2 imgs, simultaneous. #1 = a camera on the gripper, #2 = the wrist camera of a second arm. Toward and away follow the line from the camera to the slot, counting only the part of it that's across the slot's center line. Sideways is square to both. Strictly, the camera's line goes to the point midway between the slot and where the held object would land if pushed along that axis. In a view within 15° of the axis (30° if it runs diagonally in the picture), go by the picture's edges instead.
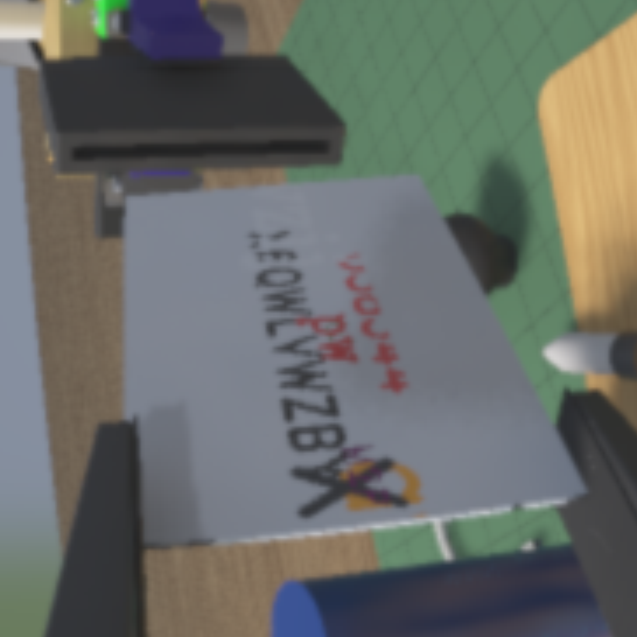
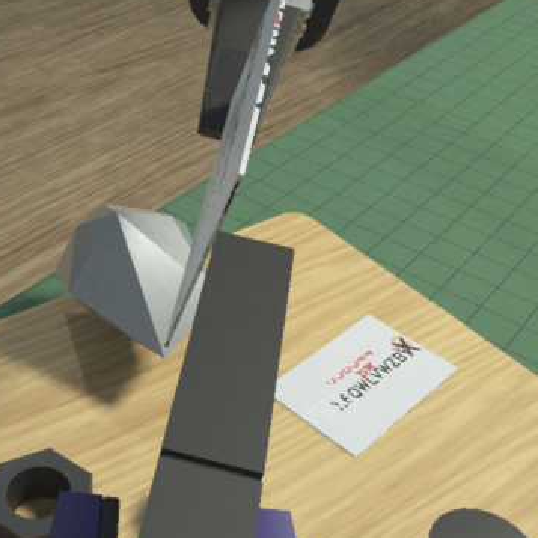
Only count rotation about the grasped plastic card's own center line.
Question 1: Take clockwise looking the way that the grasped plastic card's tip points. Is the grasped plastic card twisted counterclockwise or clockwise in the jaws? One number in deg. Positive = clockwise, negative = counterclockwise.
-2.6
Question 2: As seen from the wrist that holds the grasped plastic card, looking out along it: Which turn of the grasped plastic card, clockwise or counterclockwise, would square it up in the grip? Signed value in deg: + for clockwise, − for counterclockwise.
2.6
